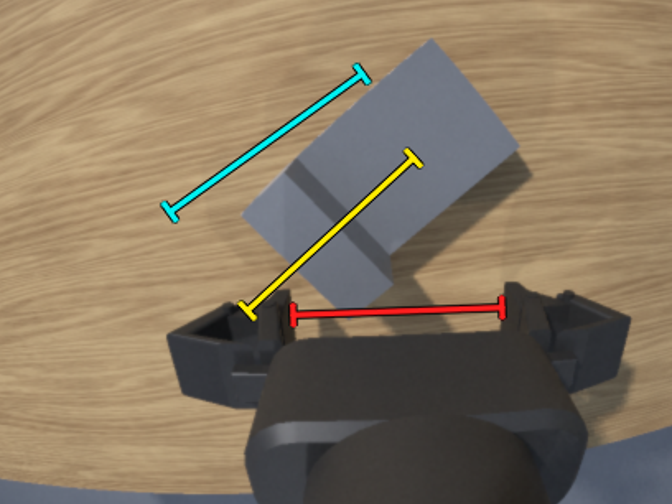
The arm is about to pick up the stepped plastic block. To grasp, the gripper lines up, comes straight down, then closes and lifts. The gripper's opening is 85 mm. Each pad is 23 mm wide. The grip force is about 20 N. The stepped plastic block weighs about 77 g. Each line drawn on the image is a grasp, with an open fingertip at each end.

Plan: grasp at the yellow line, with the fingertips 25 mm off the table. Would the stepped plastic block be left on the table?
No
